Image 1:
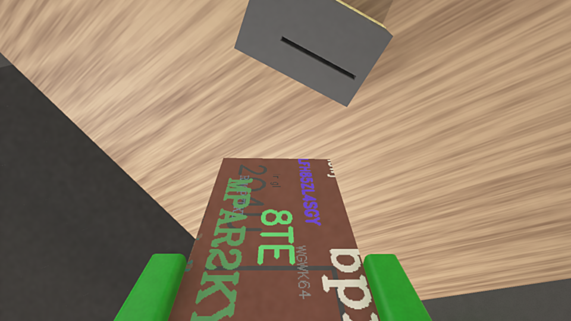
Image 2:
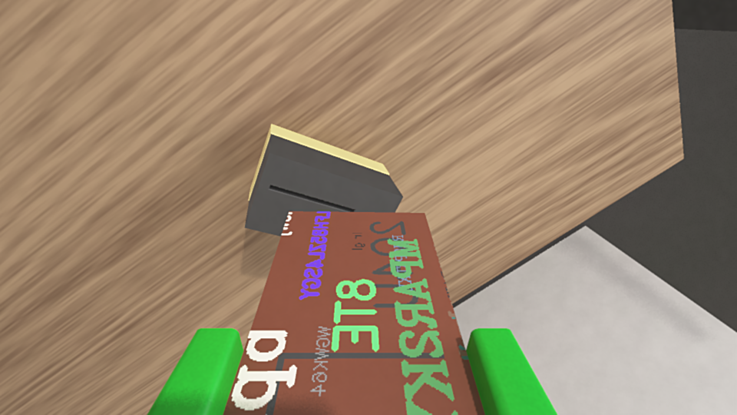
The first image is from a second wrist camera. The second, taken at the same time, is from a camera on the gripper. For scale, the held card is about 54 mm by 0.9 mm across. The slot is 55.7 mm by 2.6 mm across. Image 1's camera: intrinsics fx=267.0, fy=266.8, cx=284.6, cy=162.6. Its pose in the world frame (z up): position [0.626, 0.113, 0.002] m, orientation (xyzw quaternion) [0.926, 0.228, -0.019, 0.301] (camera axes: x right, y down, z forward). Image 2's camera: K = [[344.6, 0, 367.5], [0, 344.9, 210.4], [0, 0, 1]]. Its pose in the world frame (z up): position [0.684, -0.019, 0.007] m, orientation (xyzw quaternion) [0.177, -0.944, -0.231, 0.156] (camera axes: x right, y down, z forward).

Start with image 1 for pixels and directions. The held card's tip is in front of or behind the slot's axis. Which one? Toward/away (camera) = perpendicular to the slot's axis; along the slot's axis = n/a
behind
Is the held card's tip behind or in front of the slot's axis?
behind
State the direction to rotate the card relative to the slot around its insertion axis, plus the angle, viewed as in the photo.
clockwise, 23°
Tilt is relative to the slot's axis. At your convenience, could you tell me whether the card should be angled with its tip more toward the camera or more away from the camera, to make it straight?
Toward
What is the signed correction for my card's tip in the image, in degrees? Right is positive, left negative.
10°
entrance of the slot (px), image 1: (319, 58)
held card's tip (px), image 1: (276, 158)
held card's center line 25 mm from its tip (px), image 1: (276, 189)
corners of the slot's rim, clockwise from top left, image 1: (282, 36), (356, 76), (354, 79), (280, 40)
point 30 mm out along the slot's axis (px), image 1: (315, 70)
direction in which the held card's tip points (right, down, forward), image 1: [-0.02, -0.53, 0.85]
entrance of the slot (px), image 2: (313, 199)
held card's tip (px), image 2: (357, 212)
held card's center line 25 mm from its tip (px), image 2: (356, 252)
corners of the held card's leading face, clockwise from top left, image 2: (292, 211), (421, 212), (421, 214), (292, 213)
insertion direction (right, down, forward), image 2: [-0.21, -0.49, 0.84]
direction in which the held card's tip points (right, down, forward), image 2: [-0.02, -0.53, 0.85]
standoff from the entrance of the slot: 76.3 mm
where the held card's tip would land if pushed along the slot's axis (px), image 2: (333, 148)
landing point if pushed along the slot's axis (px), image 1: (297, 103)
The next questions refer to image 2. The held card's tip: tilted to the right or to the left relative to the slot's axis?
right
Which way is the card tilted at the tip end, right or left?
Right
